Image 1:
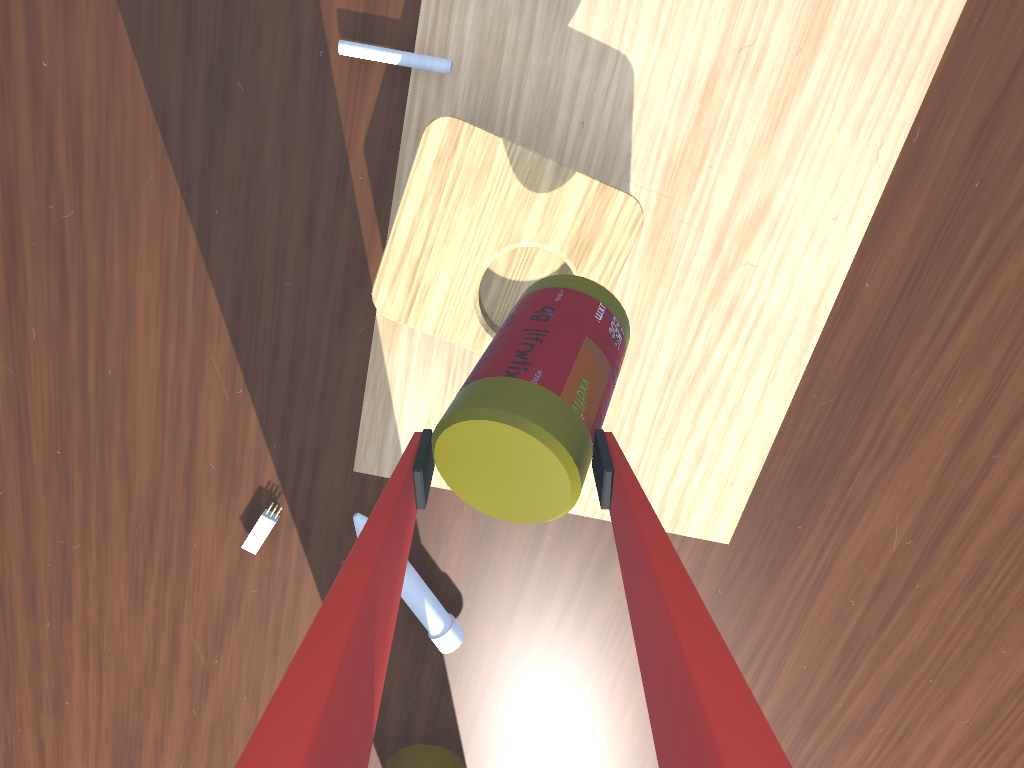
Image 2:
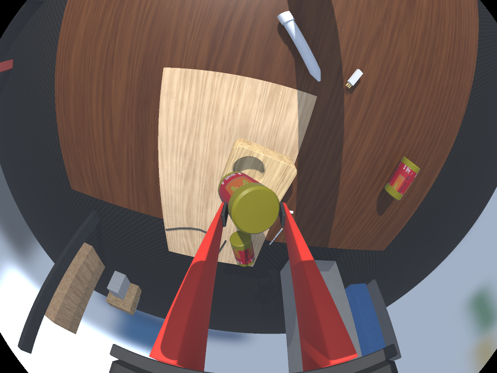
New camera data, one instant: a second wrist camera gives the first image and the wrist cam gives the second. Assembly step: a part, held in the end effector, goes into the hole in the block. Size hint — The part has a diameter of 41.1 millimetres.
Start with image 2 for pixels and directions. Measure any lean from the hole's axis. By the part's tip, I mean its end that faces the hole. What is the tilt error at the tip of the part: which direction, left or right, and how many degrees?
Left, 17°

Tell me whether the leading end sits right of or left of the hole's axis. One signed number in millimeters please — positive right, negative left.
-14.2

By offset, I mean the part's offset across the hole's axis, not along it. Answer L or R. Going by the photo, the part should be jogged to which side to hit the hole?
R

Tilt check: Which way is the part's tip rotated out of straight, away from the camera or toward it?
The tip is rotated 21° away from the camera.

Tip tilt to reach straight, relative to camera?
21° toward the camera.

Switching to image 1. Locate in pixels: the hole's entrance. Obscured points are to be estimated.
(528, 298)

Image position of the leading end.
(572, 324)

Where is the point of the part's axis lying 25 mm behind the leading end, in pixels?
(552, 366)

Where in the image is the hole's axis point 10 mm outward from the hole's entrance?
(529, 303)

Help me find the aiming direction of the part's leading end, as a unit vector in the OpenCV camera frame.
[0.33, -0.60, 0.73]

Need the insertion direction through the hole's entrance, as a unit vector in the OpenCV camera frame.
[0.00, -0.35, 0.94]

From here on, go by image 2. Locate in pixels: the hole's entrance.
(248, 172)

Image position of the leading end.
(235, 188)

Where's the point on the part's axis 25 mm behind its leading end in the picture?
(241, 195)

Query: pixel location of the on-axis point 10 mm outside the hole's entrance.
(248, 175)

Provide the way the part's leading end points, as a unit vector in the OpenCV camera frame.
[-0.33, -0.23, 0.92]

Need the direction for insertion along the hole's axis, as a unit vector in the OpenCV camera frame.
[0.00, -0.54, 0.84]

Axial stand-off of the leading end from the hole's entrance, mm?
40.9 mm

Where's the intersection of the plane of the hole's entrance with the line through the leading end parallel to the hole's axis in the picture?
(238, 171)

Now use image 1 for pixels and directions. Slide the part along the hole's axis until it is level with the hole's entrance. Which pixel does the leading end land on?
(562, 299)
